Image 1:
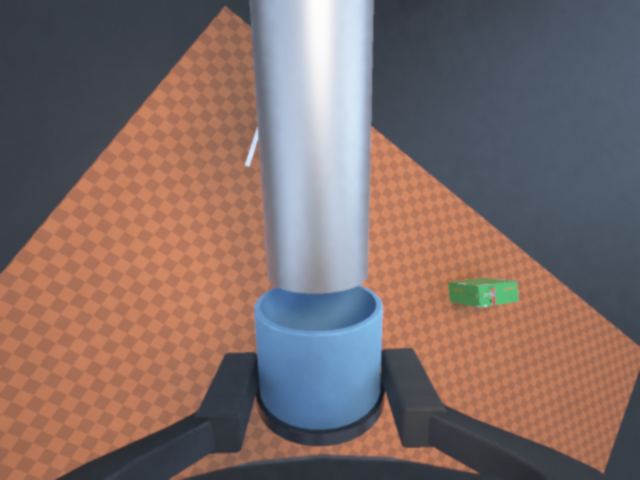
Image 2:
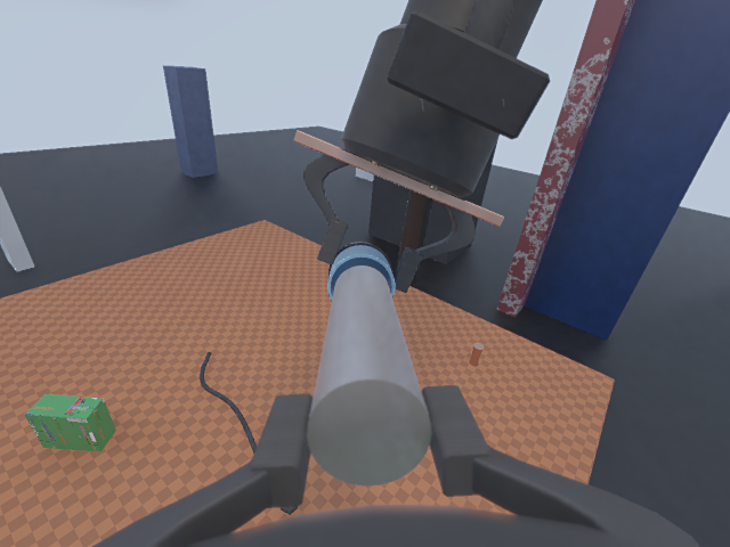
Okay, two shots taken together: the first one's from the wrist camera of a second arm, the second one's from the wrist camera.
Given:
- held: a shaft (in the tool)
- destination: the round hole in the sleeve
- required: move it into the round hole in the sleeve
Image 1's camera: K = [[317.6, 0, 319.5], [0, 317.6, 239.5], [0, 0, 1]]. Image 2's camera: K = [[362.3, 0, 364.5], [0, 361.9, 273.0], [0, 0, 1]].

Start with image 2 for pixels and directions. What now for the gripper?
It's lined up and straight, so slide it straight in.
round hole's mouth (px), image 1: (318, 301)
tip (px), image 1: (317, 273)
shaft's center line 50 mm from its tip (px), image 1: (313, 87)
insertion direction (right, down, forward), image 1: [0.02, 0.97, 0.24]
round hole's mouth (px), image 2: (361, 287)
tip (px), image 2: (361, 292)
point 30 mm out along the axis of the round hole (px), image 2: (362, 305)
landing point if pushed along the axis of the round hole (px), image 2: (361, 287)
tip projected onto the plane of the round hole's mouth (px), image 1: (318, 301)
